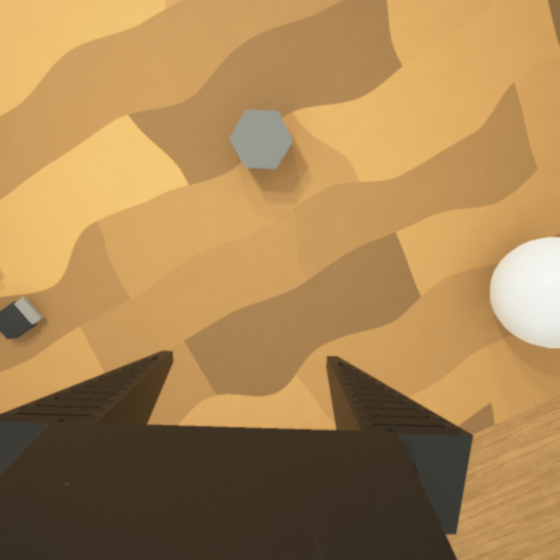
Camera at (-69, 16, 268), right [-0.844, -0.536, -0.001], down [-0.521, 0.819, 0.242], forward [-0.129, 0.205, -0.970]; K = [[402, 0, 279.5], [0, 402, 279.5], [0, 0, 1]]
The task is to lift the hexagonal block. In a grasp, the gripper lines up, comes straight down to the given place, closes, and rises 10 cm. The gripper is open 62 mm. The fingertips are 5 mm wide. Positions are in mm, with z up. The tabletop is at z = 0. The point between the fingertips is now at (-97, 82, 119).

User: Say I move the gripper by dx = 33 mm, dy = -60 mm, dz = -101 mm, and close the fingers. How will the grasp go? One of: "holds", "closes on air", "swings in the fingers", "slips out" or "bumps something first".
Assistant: closes on air

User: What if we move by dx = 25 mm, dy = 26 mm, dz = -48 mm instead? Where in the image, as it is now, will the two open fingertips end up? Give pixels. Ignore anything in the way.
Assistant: (131, 333) and (249, 337)

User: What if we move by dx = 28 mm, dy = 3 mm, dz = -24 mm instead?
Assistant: (129, 310) and (265, 314)
